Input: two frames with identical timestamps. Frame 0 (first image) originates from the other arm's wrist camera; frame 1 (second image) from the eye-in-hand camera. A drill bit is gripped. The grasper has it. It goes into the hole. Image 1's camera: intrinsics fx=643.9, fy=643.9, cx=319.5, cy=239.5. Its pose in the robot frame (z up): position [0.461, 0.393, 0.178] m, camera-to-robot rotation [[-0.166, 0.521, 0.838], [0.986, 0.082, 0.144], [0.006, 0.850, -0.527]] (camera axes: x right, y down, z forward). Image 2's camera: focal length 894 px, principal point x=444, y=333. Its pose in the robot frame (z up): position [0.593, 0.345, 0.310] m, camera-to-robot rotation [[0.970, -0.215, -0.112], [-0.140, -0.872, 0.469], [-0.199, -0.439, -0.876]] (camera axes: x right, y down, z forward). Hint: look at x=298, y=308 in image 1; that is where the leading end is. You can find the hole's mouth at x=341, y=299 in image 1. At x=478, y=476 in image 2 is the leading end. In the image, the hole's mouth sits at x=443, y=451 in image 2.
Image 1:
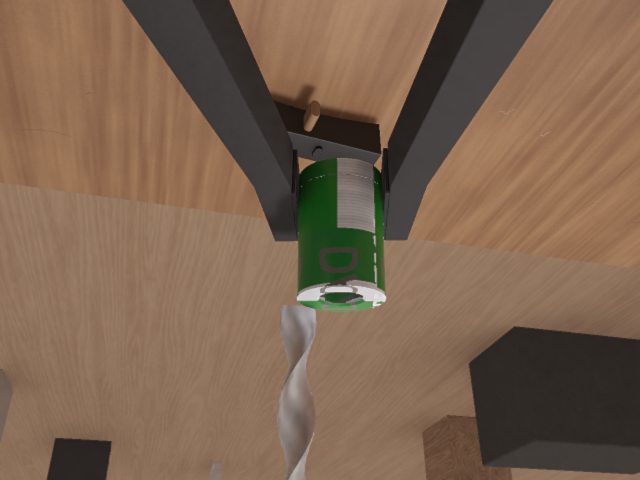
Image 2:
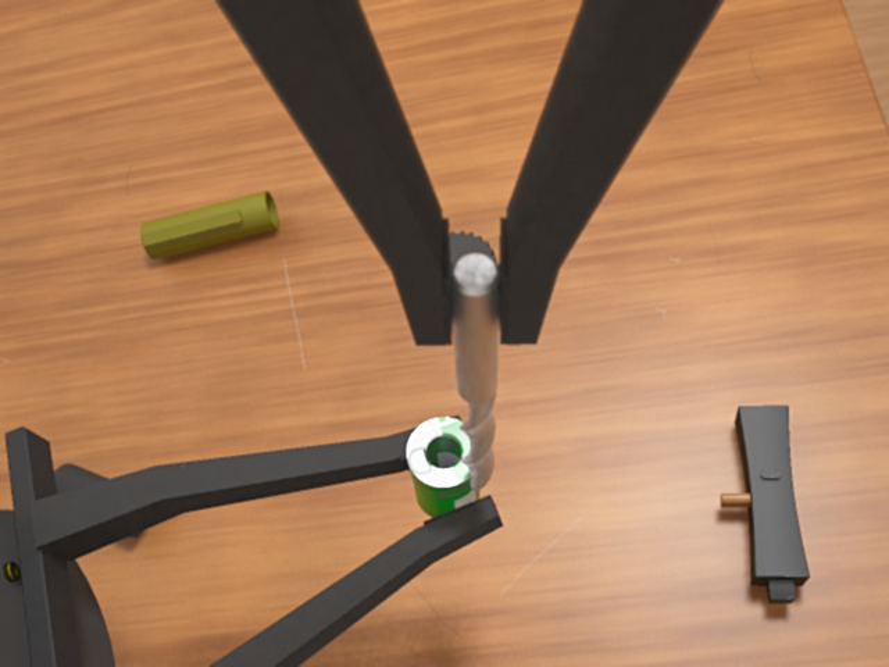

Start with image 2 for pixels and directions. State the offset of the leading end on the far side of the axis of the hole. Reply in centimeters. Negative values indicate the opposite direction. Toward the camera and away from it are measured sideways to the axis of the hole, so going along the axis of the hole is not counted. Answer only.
-0.64
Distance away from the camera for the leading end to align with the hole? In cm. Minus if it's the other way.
0.64
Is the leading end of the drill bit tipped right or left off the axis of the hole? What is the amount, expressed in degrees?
0°
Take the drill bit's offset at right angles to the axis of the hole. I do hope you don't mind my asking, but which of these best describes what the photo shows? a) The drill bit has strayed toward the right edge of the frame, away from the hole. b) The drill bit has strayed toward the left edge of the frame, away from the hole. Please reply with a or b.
a
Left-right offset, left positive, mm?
-7.2 mm
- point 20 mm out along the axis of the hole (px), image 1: x=342, y=411
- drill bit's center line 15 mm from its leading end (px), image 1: x=297, y=387
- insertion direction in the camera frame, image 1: [0.00, -0.93, 0.38]
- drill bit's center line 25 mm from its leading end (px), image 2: x=477, y=432
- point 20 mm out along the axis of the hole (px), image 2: x=439, y=414
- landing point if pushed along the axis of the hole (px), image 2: x=478, y=476
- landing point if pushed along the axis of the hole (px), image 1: x=298, y=307
